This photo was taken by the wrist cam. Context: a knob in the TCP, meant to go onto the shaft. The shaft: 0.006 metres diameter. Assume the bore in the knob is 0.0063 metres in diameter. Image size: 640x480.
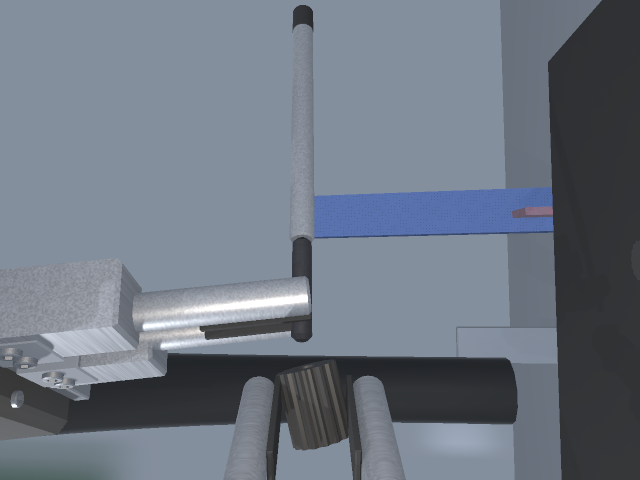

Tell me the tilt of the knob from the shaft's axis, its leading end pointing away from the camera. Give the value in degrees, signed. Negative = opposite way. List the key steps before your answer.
If it were straight, the knob would be seen about 76° from end-on
It's seen about 95° from end-on
Its rear end leans 95 - 76 = 19° away from the camera, so its leading end points towards the camera
Answer: -19
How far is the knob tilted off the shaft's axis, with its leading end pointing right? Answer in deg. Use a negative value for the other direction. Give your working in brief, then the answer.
Leading end at (306, 366)
10 mm back along its center line: (314, 403)
If it were straight, that would be at (306, 404)
The difference has a component of 8.9 px right
At about 3.75 px/mm, that's 8.9 / 3.75 = 2.4 mm
Its rear end leans asin(2.4 / 10) = 14° that way, so its leading end points left
Answer: -14
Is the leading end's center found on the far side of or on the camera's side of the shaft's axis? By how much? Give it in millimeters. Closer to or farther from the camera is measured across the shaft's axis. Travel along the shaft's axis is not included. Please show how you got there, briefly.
Leading end at (306, 366), shaft at (301, 340)
Gap along the axis ≈ 7.4 mm
Pushed straight on, it lands at (306, 340)
Its miss has a component of 0.1 px away from the camera
Scale that way ≈ 1.07 px/mm
Offset = 0.1 / 1.07 = 0.1 mm
Answer: 0.1 mm to the far side
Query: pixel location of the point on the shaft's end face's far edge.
(301, 342)
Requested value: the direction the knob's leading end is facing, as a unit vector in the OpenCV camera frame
[-0.24, -0.96, 0.15]
